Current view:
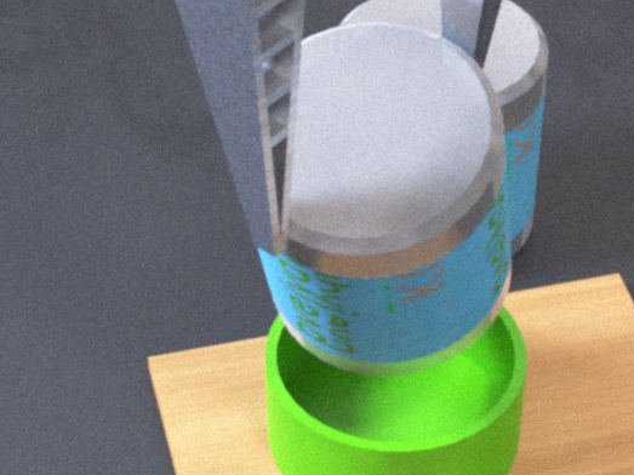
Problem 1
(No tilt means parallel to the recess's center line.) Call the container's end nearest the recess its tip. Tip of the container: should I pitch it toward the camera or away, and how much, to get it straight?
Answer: Toward, 19°
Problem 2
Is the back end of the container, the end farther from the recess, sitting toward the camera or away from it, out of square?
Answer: Toward the camera
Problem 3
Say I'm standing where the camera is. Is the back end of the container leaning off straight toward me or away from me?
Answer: Toward
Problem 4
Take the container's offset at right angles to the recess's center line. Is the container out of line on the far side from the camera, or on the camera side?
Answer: On the far side from the camera, 2 mm.
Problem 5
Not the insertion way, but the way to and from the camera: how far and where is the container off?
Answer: 2 mm too far from the camera
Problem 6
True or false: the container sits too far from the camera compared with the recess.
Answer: True
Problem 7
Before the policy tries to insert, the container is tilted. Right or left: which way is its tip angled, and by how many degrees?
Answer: Right, 5 degrees
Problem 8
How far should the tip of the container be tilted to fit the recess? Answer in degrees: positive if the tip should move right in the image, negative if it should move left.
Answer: -5°
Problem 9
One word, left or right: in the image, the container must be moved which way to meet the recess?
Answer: right
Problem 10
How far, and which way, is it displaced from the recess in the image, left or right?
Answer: 1 mm left
